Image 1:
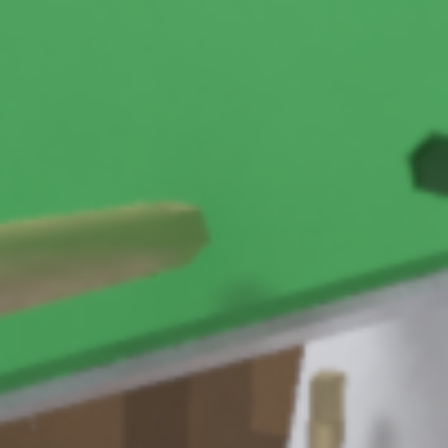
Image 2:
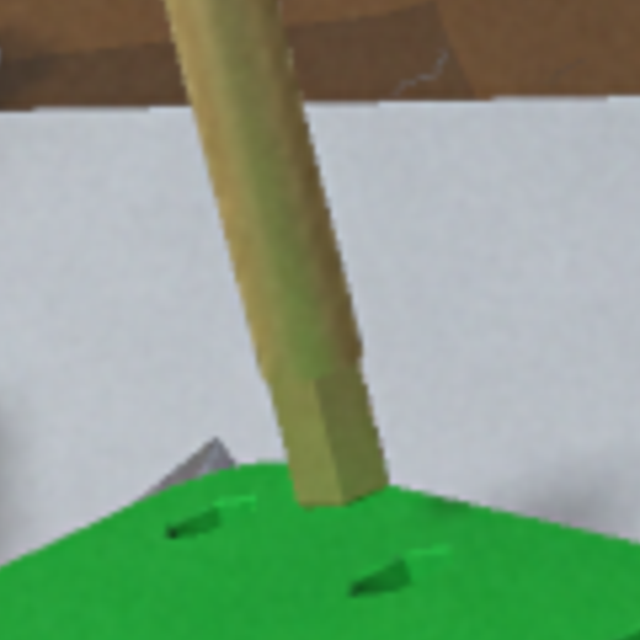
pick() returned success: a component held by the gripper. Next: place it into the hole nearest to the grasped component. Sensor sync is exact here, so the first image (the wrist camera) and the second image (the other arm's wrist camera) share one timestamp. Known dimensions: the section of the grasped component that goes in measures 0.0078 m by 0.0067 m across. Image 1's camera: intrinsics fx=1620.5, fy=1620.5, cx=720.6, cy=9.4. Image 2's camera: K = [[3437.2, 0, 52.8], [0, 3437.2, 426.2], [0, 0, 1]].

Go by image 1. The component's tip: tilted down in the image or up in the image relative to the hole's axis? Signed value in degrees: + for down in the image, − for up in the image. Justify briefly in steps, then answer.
Tip at [179, 232]
30 mm back along its center line: [80, 253]
If it were straight, that would be at [99, 222]
The difference has a component of 30.6 px down in the image
At about 10.35 px/mm, that's 30.6 / 10.35 = 3.0 mm
Its back end leans asin(3.0 / 30) = 6° that way, so its tip points up in the image
=> -6
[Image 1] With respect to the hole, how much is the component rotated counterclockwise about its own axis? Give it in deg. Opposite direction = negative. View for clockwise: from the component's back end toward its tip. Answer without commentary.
4
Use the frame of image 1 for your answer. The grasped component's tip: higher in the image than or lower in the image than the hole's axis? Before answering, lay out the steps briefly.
Tip at [179, 232], hole at [147, 244]
Gap along the axis ≈ 5.6 mm
Pushed straight in, it lands at [191, 234]
Its miss has a component of 10.6 px up in the image
Scale that way ≈ 8.48 px/mm
Offset = 10.6 / 8.48 = 1.2 mm
=> higher
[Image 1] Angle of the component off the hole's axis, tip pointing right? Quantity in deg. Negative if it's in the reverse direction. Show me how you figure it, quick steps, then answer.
Tip at [179, 232]
30 mm back along its center line: [80, 253]
If it were straight, that would be at [99, 222]
The difference has a component of 17.8 px left
At about 10.49 px/mm, that's 17.8 / 10.49 = 1.7 mm
Its back end leans asin(1.7 / 30) = 3° that way, so its tip points right
=> 3
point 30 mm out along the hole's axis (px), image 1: [64, 237]
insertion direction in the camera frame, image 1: [-0.07, 0.17, 0.98]
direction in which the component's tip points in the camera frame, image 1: [-0.01, 0.07, 1.00]
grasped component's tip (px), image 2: [344, 492]
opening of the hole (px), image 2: [399, 571]
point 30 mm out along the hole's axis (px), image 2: [256, 185]
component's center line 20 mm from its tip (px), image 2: [279, 233]
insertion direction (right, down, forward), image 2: [0.35, 0.91, 0.21]
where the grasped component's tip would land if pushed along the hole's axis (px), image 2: [370, 561]
